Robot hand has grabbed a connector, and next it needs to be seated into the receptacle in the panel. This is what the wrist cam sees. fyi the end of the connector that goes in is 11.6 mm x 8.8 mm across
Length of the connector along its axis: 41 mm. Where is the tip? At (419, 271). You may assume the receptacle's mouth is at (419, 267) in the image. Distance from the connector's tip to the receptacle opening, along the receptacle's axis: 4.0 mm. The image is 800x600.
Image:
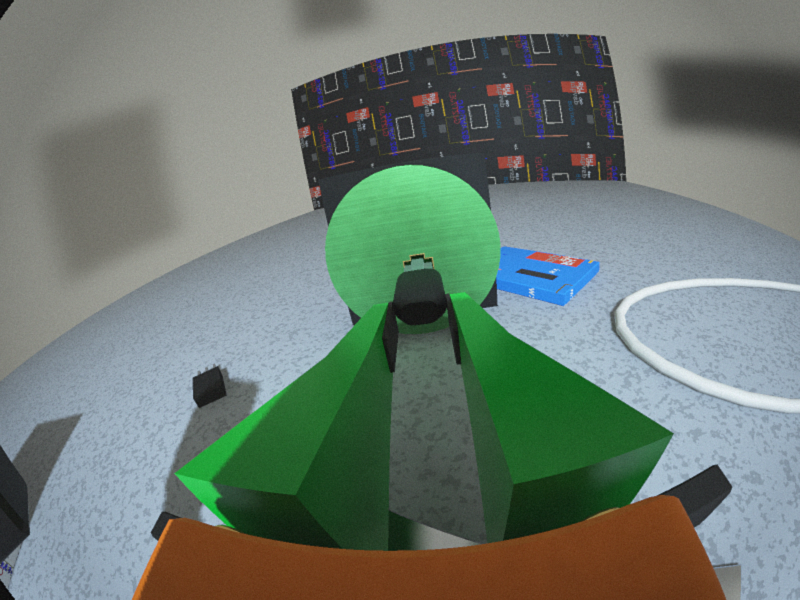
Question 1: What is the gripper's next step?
It's lined up and straight, so guide it straight in.

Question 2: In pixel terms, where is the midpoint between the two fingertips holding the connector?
(421, 313)

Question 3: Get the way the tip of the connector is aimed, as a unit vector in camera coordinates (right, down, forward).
[0.03, -0.40, 0.91]

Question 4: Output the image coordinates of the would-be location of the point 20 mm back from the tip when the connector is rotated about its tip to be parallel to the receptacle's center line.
(419, 288)

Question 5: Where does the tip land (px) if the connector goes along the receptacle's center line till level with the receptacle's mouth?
(419, 268)

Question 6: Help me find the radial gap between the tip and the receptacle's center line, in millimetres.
0.2
